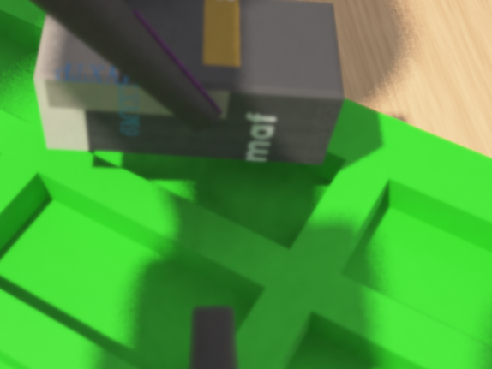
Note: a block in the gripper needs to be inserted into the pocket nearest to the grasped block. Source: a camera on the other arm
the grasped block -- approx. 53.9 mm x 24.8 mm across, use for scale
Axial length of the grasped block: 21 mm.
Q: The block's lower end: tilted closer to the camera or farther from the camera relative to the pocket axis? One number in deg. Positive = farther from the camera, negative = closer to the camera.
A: 1
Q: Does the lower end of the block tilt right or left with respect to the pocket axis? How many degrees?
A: left, 6°
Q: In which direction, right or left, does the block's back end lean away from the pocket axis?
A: right
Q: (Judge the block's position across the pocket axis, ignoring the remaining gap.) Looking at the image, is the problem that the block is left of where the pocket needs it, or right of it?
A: It's left of it.
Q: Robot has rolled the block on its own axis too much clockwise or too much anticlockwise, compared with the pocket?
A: anticlockwise
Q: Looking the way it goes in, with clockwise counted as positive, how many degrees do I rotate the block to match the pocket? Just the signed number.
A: +31
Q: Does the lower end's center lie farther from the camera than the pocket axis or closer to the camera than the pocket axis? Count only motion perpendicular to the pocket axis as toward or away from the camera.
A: farther
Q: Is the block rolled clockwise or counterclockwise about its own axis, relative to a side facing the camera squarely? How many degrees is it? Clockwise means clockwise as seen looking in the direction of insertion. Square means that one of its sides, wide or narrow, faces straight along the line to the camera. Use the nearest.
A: counterclockwise, 2°
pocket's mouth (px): x=204, y=150
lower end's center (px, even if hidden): x=188, y=112
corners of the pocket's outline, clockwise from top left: x=133, y=67, x=346, y=159, x=289, y=249, x=65, y=141
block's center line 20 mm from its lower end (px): x=193, y=37
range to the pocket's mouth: 15.1 cm
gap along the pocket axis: 9.1 mm
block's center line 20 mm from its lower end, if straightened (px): x=182, y=36
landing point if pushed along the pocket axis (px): x=190, y=140
